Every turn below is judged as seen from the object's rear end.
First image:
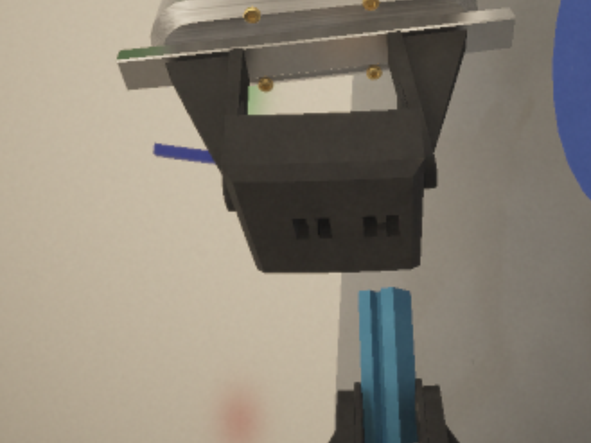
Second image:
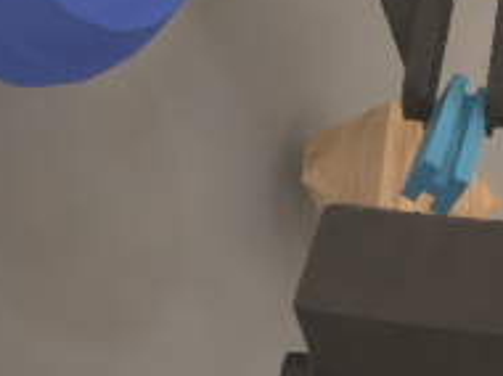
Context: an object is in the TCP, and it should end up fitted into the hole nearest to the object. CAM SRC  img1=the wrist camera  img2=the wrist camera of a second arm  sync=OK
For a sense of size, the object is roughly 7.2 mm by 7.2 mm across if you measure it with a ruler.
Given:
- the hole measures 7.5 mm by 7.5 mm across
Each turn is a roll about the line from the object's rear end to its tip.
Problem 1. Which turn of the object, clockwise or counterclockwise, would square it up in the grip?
clockwise
